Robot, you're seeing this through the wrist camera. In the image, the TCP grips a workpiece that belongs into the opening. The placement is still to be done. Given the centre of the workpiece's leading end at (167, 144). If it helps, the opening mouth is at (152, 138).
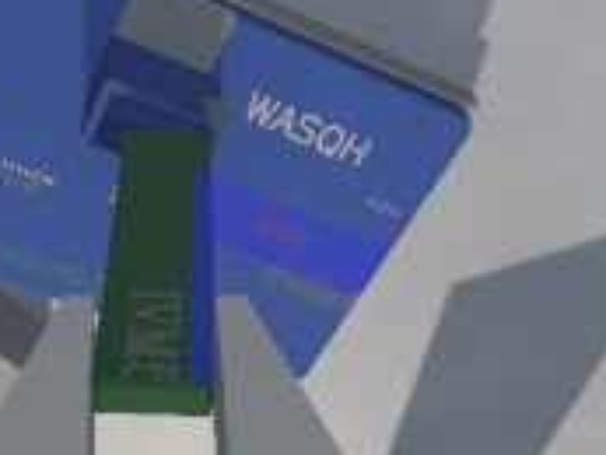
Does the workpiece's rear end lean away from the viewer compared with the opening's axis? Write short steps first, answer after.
Tip at (167, 144)
50 mm back along its center line: (158, 306)
If it were straight, that would be at (170, 291)
The difference has a component of 15.2 px away from the viewer
At about 5.66 px/mm, that's 15.2 / 5.66 = 2.7 mm
Its rear end leans asin(2.7 / 50) = 3° that way, so its tip points toward the viewer
Answer: yes

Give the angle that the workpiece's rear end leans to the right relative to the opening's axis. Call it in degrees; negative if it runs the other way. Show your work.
Tip at (167, 144)
50 mm back along its center line: (158, 306)
If it were straight, that would be at (170, 291)
The difference has a component of 12.7 px to the left
At about 6.81 px/mm, that's 12.7 / 6.81 = 1.9 mm
Its rear end leans asin(1.9 / 50) = 2° that way, so its tip points to the right
Answer: -2

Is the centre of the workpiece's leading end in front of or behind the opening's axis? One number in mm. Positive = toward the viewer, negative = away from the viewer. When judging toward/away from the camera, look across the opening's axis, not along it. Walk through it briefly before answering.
Tip at (167, 144), opening at (152, 138)
Gap along the axis ≈ 0.5 mm
Pushed straight in, it lands at (167, 143)
Its miss has a component of 5.1 px away from the viewer
Scale that way ≈ 4.97 px/mm
Offset = 5.1 / 4.97 = 1.0 mm
Answer: -1.0

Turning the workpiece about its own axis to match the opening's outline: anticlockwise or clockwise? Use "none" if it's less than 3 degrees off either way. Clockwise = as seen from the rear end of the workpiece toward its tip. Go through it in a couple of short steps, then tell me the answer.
Across its tip, its midline runs from (129, 143) to (206, 145)
Matched to the opening, that would run from (132, 129) to (202, 158)
So it's rolled about 23° anticlockwise
Answer: clockwise

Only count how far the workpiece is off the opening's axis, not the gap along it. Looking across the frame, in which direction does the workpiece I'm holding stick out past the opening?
To the right.

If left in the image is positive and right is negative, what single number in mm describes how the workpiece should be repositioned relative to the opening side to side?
+2.9 mm
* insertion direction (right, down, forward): [0.02, -0.60, 0.80]
